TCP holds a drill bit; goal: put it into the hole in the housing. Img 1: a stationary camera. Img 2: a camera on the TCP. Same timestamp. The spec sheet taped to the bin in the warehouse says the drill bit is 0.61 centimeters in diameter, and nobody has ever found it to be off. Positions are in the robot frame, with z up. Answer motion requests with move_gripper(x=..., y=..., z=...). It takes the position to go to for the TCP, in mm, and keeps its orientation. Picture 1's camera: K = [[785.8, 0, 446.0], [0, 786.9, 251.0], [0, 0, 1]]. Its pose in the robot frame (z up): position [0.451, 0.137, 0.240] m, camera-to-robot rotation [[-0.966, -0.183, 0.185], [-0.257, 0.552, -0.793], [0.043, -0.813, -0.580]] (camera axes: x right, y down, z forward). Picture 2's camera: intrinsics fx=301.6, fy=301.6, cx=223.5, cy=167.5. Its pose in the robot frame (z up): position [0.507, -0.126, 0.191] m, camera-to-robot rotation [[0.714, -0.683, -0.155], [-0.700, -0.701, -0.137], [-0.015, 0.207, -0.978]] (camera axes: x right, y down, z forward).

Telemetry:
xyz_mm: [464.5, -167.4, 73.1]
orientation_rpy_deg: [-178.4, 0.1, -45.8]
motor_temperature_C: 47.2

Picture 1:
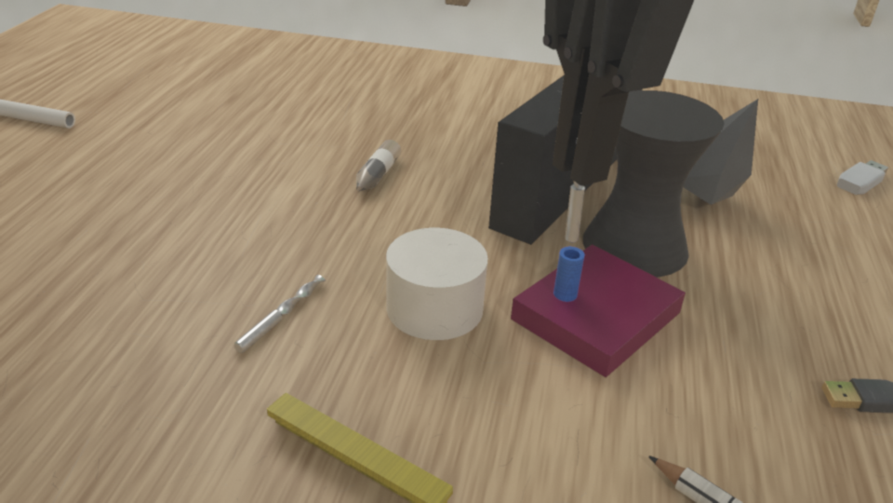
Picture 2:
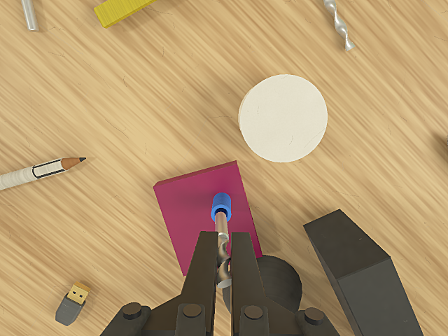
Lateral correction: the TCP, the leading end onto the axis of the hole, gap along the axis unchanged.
move_gripper(x=463.3, y=-168.8, z=73.1)
